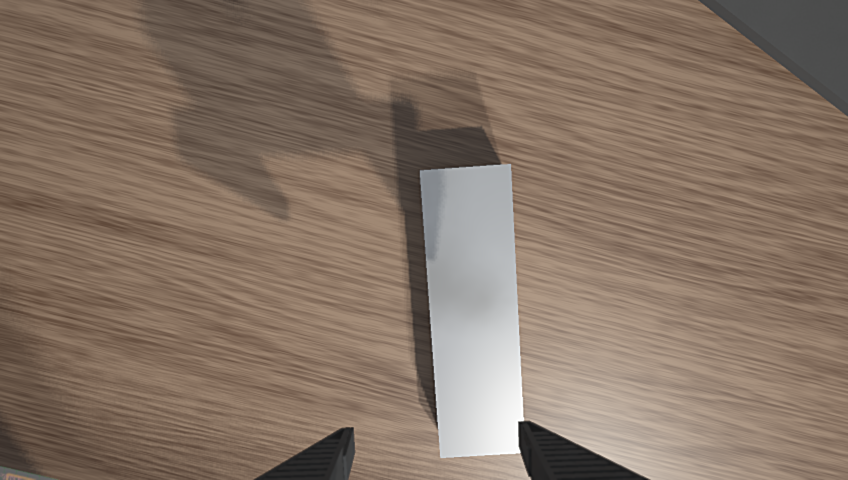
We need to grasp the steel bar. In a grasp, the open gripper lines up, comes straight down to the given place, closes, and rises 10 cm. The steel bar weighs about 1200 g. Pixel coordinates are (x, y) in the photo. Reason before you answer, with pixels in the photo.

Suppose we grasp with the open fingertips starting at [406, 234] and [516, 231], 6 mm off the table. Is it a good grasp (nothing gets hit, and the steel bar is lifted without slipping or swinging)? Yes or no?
Way in: clear.
The fingers overlap it by 19 mm from their tips.
Width at the pads: 42 mm
Once gripped, the pads press on it head-on.
Weight: about 1200 g
Center of mass: [471, 309], 38 mm horizontally from the middle of where it's gripped
That's more twist than the pads can resist.
Answer: No
